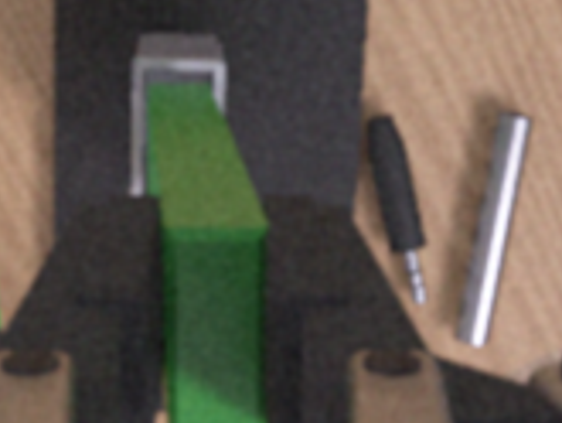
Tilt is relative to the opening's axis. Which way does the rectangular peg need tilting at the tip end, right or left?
Right
